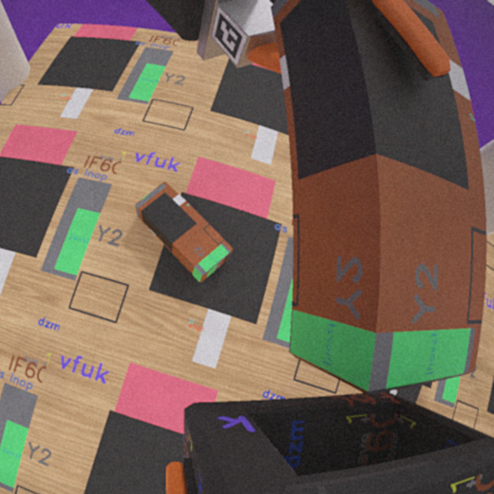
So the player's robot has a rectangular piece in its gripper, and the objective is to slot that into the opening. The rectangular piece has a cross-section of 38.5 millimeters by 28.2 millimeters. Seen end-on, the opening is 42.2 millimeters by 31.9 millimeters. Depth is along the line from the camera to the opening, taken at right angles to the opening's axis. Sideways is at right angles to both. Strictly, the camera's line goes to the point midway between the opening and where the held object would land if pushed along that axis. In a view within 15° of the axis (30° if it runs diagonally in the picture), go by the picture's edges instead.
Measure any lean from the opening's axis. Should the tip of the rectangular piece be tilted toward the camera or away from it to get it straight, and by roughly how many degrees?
Toward the camera, 5°

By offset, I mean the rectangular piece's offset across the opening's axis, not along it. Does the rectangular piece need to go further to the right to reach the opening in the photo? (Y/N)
N

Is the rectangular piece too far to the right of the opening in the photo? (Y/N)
Y

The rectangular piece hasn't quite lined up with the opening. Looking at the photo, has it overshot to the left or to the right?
It has overshot to the right.

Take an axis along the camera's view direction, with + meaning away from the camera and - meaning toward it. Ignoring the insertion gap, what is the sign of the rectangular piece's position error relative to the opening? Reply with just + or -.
+

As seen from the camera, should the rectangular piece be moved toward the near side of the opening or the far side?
near

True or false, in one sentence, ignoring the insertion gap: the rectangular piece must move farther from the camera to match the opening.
False, it must not move farther from the camera.

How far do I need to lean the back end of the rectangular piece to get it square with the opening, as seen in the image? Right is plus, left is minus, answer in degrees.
-4°

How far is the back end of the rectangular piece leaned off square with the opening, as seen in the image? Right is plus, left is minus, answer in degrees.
4°
